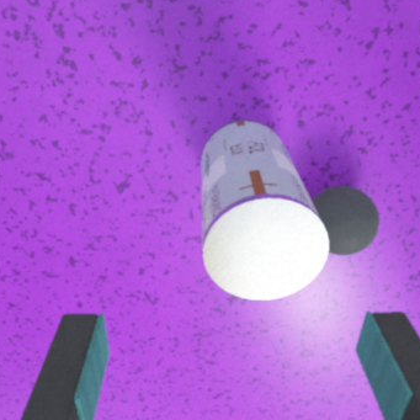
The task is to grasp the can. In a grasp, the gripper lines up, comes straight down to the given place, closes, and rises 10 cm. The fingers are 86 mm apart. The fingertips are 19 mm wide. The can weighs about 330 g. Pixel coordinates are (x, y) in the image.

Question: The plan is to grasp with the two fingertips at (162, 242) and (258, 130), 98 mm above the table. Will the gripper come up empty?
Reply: Yes.
